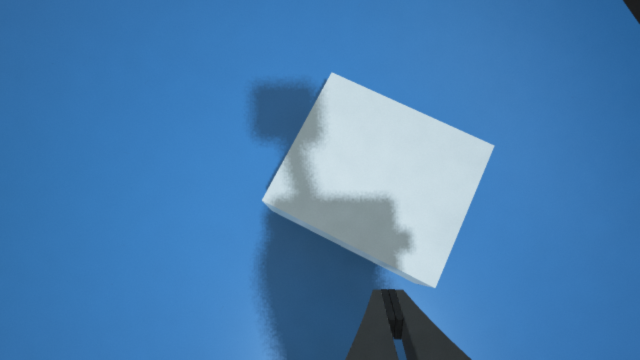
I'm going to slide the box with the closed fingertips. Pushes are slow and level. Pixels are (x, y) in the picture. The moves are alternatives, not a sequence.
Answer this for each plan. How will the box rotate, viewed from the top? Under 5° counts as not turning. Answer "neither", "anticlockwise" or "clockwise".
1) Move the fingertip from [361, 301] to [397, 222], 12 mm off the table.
anticlockwise
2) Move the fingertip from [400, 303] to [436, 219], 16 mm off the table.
anticlockwise
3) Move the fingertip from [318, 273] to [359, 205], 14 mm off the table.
neither
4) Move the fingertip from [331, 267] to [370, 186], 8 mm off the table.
neither
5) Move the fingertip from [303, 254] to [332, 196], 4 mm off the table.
clockwise
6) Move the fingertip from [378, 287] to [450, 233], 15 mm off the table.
anticlockwise
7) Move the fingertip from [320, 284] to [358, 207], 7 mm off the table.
neither
